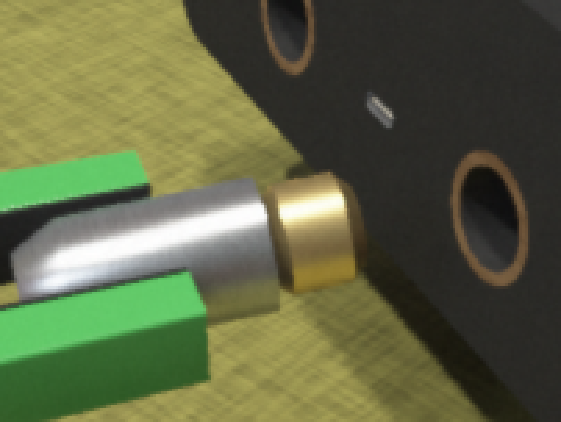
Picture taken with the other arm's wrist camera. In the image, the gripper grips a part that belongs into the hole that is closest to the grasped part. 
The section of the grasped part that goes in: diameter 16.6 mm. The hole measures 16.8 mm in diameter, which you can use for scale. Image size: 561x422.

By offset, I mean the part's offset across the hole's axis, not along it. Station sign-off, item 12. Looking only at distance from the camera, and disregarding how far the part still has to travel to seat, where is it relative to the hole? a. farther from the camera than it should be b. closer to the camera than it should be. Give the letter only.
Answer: a
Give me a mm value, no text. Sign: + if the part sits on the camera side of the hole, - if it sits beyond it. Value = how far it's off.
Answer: -1.3
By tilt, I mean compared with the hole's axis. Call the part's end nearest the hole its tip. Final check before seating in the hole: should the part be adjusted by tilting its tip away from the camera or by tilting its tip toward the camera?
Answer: It should be adjusted by tilting its tip 18° away from the camera.
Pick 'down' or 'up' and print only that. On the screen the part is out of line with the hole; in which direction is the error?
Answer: up
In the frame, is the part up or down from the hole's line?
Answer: It's up from the line in the frame.
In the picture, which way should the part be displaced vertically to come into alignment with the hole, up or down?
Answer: Down
